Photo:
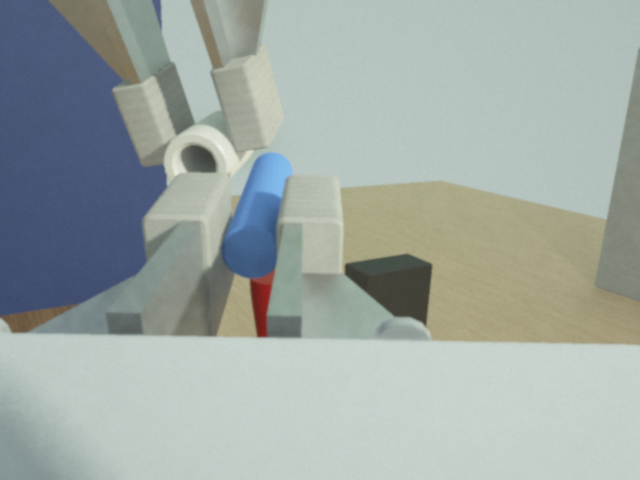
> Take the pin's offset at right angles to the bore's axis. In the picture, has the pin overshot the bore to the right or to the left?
It has overshot to the right.

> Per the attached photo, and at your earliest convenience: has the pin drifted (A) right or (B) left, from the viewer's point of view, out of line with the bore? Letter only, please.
A

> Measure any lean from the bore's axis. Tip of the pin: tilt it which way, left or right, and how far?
8° to the right
